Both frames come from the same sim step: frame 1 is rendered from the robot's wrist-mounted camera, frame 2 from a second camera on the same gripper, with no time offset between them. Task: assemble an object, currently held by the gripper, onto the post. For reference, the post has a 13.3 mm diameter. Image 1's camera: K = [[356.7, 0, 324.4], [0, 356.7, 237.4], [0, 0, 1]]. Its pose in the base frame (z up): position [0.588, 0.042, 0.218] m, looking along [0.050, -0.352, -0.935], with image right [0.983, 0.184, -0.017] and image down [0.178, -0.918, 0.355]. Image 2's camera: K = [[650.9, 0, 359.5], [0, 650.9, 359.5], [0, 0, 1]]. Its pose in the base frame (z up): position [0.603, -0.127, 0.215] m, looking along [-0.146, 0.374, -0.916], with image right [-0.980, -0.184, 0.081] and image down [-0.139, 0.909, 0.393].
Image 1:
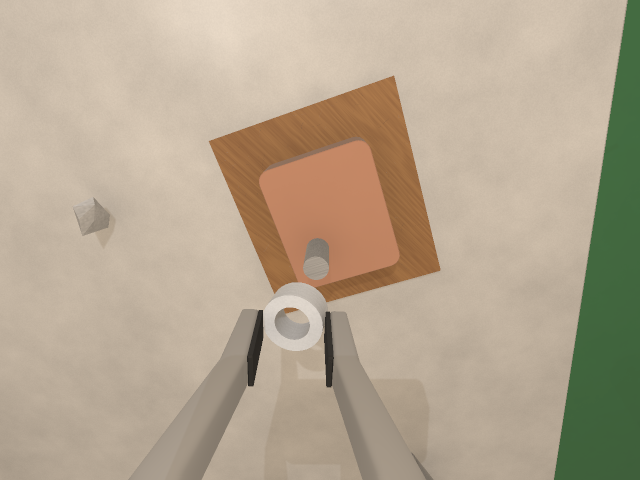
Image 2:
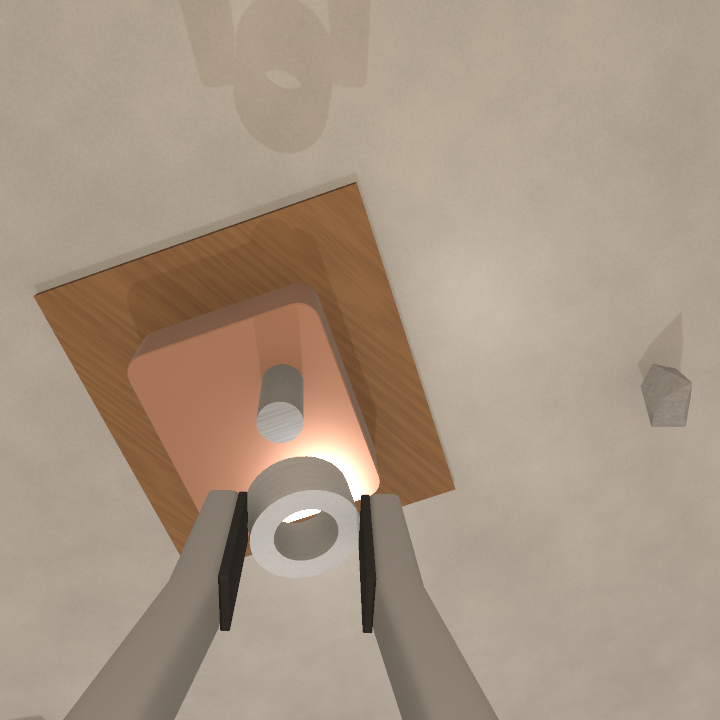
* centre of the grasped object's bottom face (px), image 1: (299, 308)
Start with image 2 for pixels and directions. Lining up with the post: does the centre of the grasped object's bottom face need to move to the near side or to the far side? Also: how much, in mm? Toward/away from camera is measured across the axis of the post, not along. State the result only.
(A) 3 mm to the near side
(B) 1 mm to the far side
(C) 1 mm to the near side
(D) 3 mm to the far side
B
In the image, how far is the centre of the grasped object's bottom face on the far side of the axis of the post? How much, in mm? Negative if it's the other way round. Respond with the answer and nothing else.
-1
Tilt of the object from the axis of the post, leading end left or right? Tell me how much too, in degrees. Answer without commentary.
9° left
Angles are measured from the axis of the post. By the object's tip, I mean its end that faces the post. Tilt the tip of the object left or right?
Right
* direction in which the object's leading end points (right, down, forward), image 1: [0.17, -0.29, 0.94]
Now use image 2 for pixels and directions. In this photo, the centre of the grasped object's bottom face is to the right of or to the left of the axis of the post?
right
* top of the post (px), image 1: (316, 268)
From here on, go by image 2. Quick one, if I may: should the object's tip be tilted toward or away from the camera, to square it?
Away
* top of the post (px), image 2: (280, 422)
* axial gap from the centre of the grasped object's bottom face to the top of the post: 38 mm
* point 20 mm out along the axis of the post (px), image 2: (277, 460)
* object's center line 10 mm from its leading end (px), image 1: (293, 320)
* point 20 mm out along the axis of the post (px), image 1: (314, 287)
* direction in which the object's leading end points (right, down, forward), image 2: [-0.23, -0.44, 0.86]
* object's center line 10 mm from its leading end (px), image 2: (304, 528)
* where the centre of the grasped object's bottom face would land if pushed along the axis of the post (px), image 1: (305, 269)
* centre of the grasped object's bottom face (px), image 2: (297, 498)
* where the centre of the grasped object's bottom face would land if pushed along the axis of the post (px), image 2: (298, 420)
